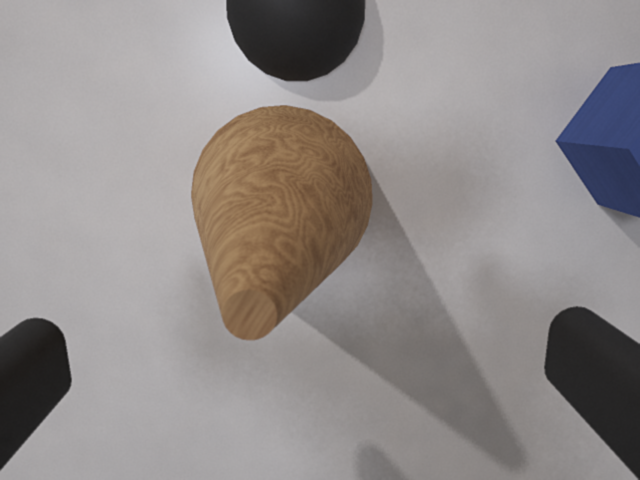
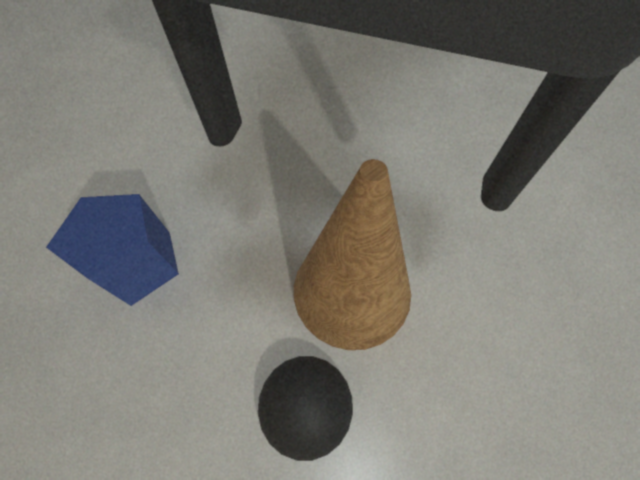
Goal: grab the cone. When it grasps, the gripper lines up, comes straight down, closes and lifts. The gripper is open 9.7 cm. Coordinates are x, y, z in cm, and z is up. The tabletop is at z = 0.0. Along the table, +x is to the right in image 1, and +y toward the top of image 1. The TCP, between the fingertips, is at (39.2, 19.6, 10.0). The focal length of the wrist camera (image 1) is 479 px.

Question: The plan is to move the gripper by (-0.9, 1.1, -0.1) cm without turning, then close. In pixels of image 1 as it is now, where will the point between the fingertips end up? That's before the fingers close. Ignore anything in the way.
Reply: (266, 302)

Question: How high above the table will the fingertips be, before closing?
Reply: 9.9 cm

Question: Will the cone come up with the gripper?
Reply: Yes.

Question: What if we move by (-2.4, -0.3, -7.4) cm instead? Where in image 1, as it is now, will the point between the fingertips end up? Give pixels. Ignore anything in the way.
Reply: (241, 260)

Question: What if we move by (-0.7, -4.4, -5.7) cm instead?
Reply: (289, 388)
